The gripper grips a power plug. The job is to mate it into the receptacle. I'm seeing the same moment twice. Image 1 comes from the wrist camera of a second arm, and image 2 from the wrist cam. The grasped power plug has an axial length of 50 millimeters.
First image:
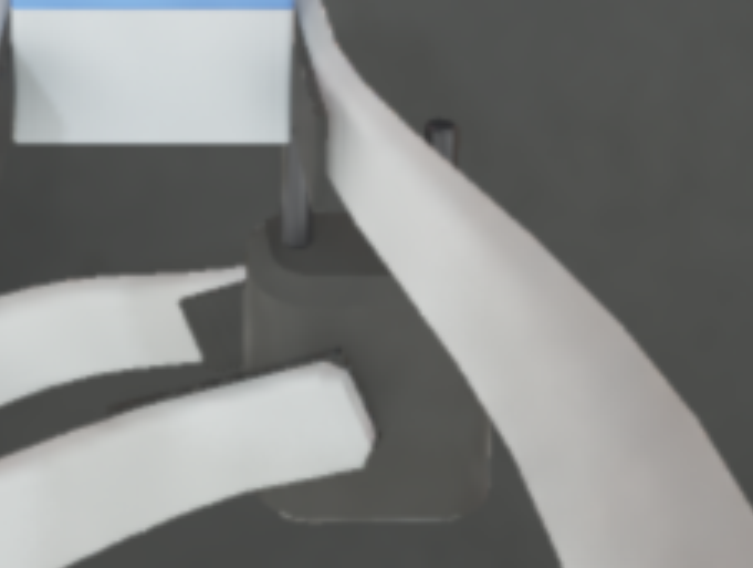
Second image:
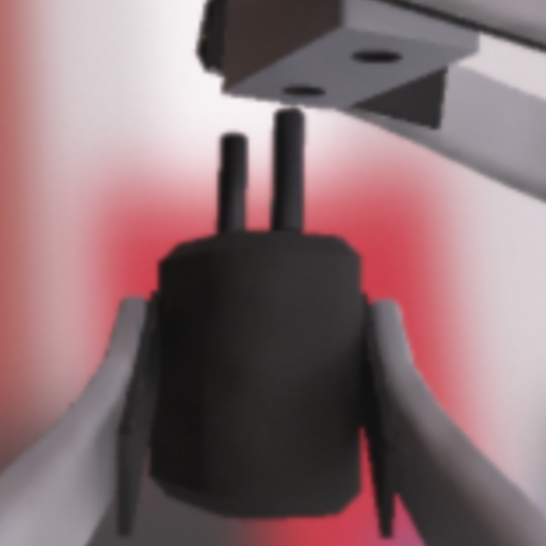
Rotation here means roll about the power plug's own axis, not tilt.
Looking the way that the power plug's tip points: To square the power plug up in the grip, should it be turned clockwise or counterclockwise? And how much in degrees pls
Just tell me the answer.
24° counterclockwise
